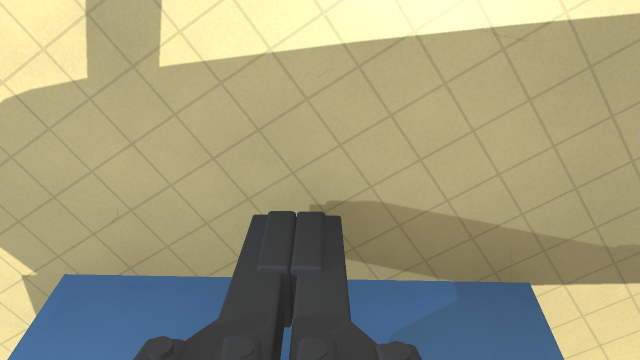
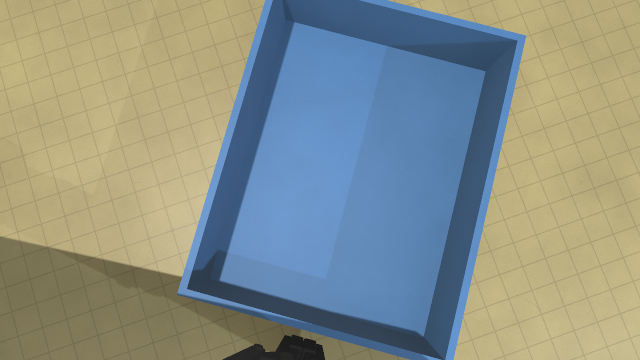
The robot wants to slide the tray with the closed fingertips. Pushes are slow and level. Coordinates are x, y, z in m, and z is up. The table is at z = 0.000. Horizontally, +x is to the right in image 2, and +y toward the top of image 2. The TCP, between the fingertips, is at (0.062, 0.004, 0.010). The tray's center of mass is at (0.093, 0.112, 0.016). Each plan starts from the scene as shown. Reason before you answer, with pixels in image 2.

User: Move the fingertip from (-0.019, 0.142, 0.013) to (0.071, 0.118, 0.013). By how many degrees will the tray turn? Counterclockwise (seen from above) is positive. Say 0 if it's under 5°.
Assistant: Center of mass: (353, 169)
Path: (168, 120) to (315, 160)
The line of the push goes through the center of mass.
That leaves almost no lever to turn it.
Answer: 0

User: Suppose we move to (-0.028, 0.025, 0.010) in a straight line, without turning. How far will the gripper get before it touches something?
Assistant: Path of the gripper's tip: (300, 353) to (148, 316)
Height above the table: 0.010 m to 0.010 m
Nothing is in the way.
Answer: All the way

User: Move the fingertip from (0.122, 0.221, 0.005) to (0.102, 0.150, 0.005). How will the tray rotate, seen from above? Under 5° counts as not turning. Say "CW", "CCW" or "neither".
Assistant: Center of mass: (353, 169)
Path: (393, 5) to (365, 111)
Looking along the push, its line passes 0.002 m right of the center of mass.
That leaves almost no lever to turn it.
Answer: neither
